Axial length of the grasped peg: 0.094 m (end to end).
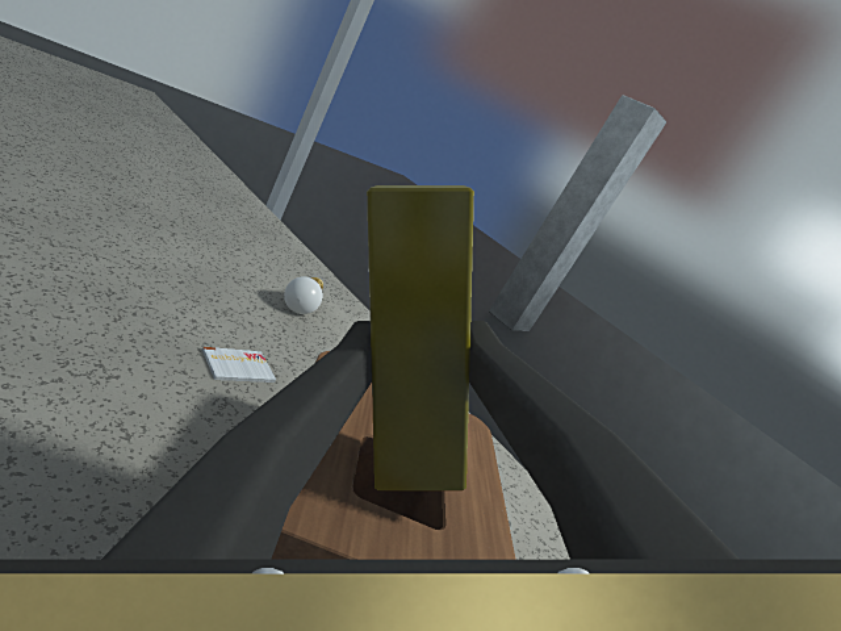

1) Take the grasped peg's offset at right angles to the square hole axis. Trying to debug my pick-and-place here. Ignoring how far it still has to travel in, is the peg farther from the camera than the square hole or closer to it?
Closer
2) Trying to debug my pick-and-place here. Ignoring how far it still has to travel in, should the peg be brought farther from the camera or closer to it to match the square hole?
Farther
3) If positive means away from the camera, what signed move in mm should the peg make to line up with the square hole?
+2 mm
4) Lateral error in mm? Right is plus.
4 mm
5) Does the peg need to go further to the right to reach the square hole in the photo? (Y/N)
N
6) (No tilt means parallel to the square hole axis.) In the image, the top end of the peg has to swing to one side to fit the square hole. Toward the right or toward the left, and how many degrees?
Toward the right, 28°
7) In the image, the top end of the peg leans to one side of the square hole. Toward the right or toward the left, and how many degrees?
Toward the left, 28°
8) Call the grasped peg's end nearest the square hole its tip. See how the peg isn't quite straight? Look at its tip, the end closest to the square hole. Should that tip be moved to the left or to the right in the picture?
Left
